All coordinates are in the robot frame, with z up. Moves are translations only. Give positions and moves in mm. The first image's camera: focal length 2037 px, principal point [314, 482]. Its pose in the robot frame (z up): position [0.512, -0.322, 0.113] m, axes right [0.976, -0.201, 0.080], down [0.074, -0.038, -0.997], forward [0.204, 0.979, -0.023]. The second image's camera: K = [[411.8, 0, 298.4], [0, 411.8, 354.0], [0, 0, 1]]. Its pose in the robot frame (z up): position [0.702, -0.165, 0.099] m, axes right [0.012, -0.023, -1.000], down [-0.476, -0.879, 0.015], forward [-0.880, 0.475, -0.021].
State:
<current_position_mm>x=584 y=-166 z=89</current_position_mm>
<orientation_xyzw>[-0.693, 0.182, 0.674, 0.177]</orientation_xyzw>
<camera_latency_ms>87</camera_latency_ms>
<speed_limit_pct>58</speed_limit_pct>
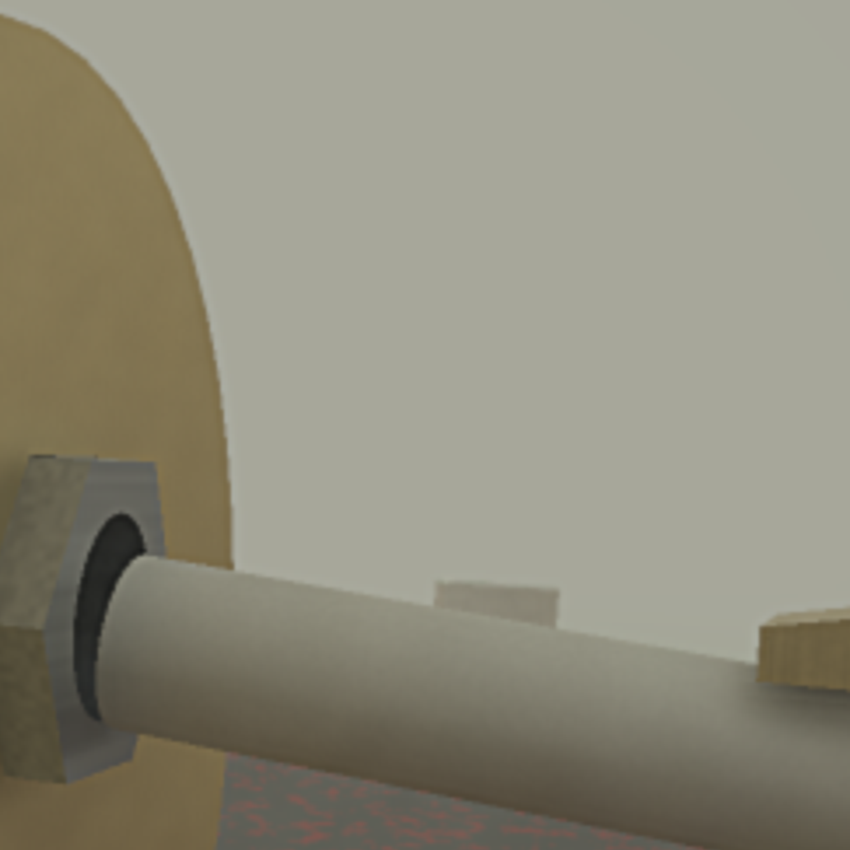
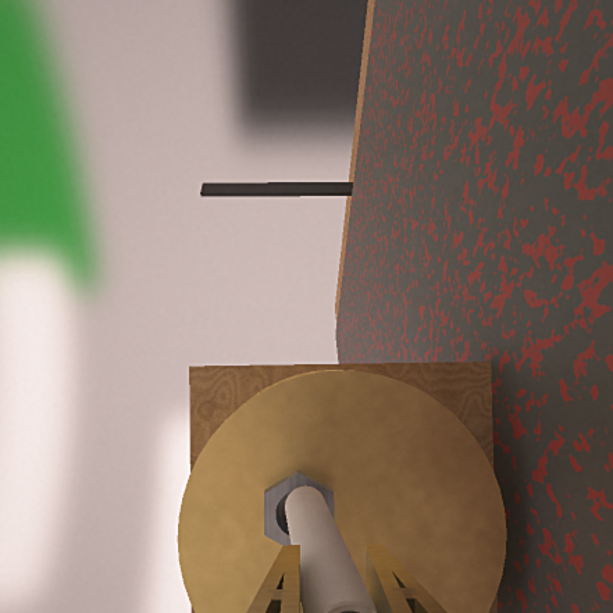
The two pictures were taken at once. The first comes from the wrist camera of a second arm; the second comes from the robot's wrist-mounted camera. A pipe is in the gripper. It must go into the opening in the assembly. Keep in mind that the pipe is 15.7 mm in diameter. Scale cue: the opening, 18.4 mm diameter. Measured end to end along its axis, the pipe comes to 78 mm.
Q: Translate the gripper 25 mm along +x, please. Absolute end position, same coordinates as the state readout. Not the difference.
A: x=609 y=-166 z=89

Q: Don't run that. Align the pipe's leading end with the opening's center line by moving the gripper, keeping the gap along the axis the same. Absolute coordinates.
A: x=583 y=-169 z=91
